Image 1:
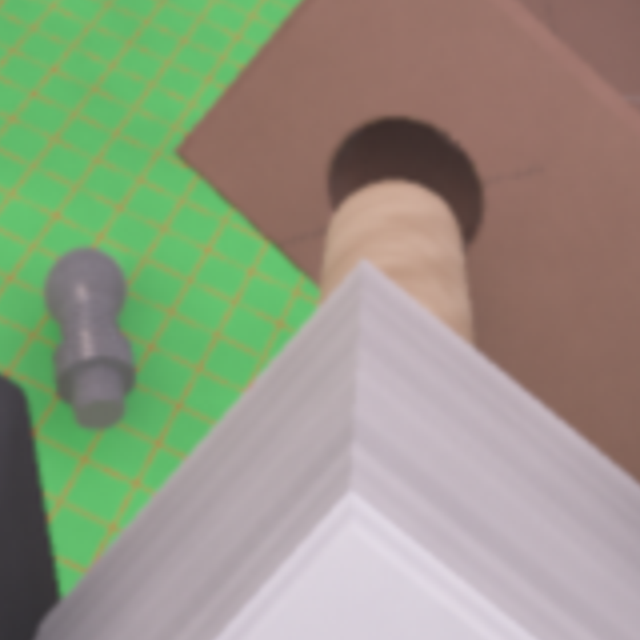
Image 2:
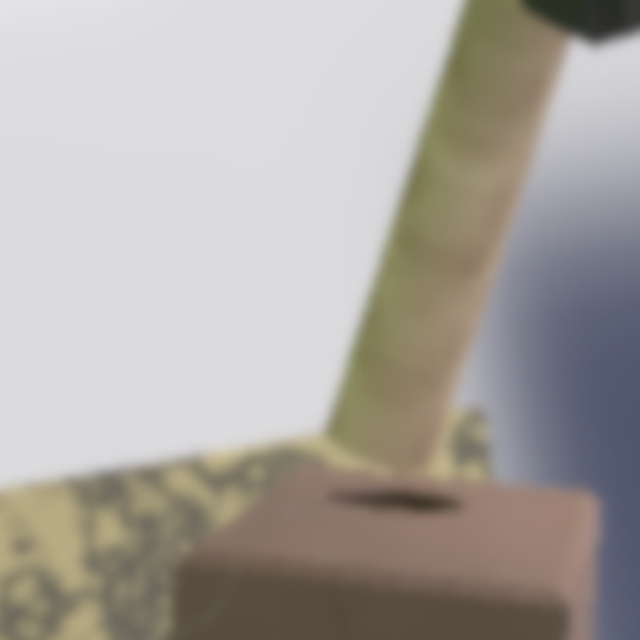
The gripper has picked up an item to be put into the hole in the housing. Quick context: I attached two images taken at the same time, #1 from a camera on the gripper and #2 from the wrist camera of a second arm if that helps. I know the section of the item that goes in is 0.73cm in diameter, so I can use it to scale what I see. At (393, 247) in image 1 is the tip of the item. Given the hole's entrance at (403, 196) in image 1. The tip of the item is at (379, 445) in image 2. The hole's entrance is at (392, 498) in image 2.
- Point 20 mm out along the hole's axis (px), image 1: (271, 351)
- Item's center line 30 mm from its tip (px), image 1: (393, 499)
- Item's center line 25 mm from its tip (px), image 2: (498, 77)
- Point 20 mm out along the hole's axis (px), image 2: (414, 184)
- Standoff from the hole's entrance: 3 mm
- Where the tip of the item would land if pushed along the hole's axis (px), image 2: (375, 500)
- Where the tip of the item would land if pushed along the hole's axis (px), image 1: (411, 225)
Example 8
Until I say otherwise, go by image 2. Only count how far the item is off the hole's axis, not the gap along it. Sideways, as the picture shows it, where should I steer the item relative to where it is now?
Further right
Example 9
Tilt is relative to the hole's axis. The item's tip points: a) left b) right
a
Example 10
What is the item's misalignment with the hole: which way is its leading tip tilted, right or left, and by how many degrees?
Left, 14 degrees
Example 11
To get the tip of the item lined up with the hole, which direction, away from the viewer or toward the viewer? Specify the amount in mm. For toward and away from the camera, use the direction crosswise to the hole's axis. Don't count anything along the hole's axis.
Away, 1 mm
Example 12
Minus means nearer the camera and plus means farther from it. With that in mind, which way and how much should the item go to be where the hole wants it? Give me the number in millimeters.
+1 mm
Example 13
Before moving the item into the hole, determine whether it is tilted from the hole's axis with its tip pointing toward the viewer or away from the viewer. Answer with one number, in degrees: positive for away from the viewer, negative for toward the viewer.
12
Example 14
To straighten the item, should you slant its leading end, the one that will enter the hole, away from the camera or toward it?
toward
